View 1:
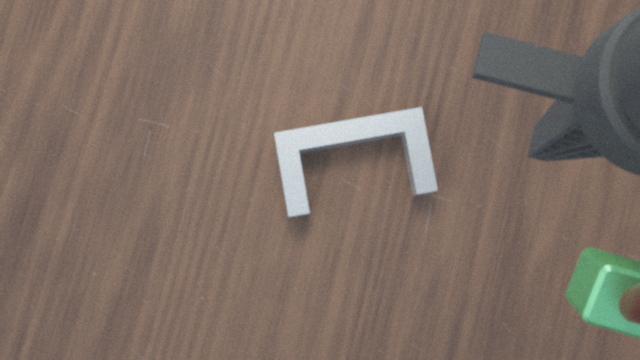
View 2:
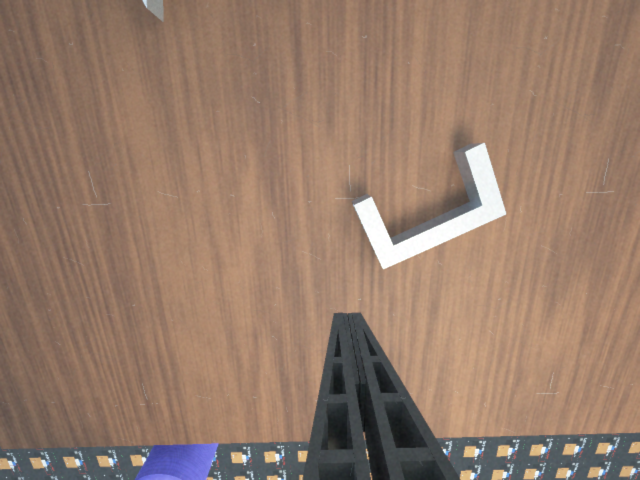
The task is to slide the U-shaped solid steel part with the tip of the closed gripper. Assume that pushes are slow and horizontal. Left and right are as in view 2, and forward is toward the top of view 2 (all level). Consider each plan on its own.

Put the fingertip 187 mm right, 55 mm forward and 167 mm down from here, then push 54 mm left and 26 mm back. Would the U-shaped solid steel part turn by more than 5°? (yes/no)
no

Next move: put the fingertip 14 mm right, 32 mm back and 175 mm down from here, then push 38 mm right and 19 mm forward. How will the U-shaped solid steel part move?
It slides along with almost no turn.
